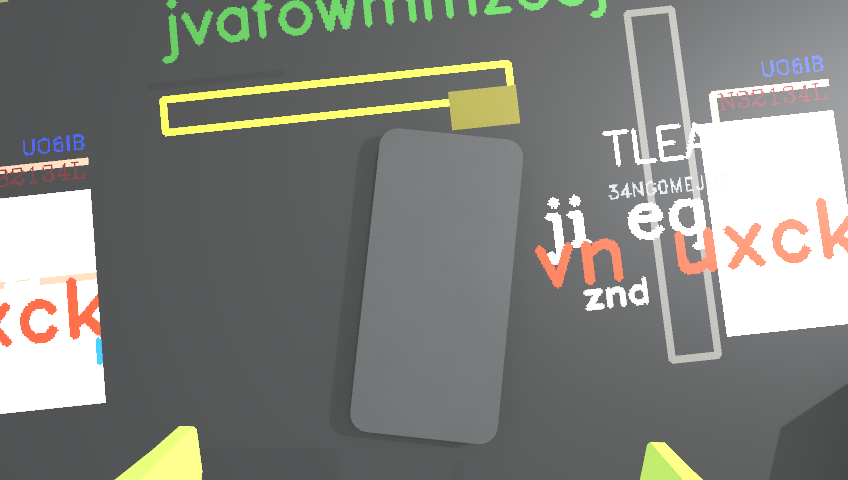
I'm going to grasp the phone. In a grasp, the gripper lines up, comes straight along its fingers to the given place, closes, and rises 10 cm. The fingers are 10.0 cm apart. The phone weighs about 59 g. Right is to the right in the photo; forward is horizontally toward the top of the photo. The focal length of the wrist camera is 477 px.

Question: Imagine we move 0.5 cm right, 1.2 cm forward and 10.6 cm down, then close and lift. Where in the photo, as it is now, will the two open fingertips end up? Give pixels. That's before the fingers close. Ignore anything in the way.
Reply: (323, 331) and (546, 338)

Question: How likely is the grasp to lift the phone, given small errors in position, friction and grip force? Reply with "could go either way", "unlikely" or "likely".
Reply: likely
